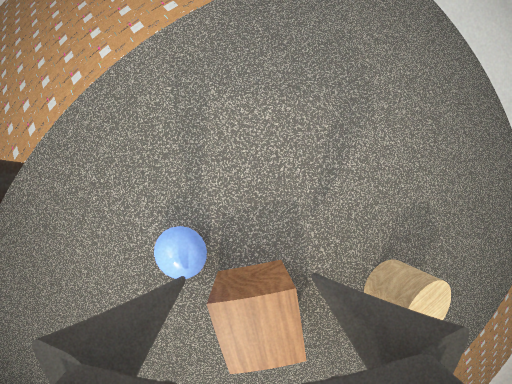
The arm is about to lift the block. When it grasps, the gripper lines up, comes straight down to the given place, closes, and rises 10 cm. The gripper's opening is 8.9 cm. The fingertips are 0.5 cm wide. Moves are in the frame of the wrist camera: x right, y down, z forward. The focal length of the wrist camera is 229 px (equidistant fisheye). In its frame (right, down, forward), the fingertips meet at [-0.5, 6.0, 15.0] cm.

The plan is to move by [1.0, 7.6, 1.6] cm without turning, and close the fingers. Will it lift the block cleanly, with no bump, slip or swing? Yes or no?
No

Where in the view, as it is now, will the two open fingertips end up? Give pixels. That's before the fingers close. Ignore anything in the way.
[210, 349] and [312, 344]

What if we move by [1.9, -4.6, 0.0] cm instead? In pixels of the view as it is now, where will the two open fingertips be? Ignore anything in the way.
[209, 215] and [339, 211]
